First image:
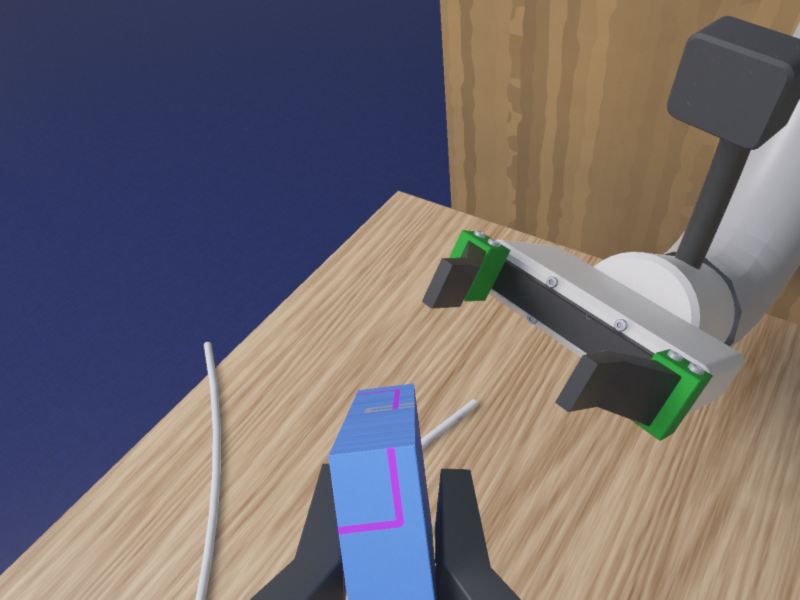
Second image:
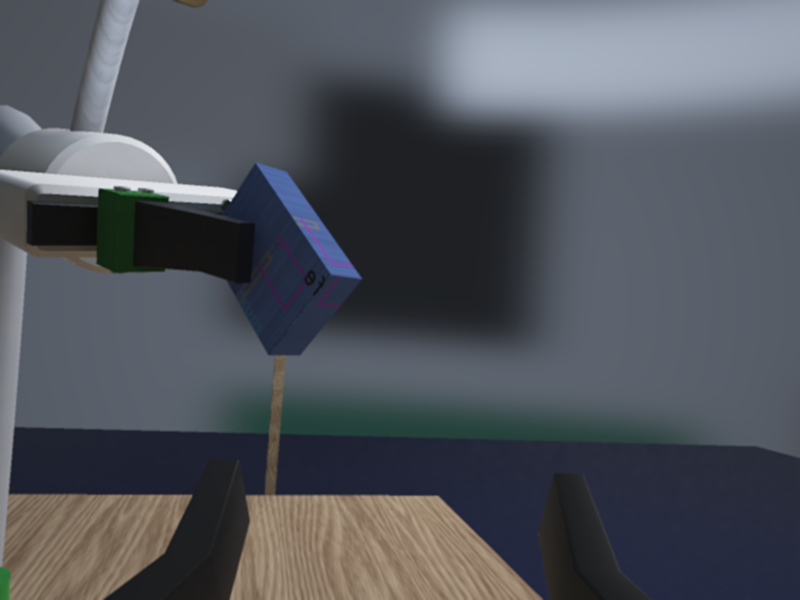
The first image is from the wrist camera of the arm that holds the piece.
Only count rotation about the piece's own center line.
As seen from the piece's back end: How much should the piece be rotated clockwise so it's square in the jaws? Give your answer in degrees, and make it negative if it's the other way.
10
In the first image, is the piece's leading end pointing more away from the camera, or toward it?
Away
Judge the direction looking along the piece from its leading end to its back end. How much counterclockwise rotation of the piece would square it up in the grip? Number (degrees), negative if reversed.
10
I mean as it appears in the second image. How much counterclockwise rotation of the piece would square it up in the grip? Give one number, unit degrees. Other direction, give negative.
10
